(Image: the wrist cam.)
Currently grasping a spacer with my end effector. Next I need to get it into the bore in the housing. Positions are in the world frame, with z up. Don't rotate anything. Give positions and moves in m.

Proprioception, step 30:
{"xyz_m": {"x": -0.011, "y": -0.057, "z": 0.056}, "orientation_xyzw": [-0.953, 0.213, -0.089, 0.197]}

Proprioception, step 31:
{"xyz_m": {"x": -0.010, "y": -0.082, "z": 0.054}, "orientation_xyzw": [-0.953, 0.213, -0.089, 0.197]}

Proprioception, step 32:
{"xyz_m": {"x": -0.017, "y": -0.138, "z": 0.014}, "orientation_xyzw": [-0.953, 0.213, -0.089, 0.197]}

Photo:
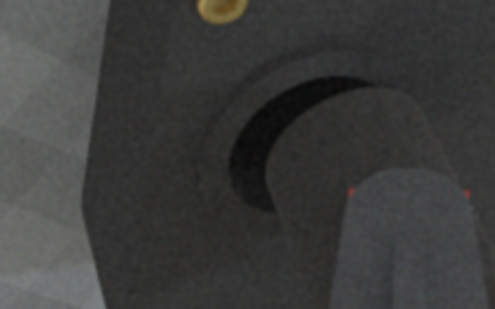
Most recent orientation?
[-0.953, 0.213, -0.089, 0.197]
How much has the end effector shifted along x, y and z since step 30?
{"x": -0.006, "y": -0.081, "z": -0.042}
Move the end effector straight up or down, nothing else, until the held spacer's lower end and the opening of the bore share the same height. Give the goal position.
{"x": -0.017, "y": -0.138, "z": 0.012}
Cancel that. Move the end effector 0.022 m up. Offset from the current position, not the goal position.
{"x": 0.000, "y": 0.000, "z": 0.022}
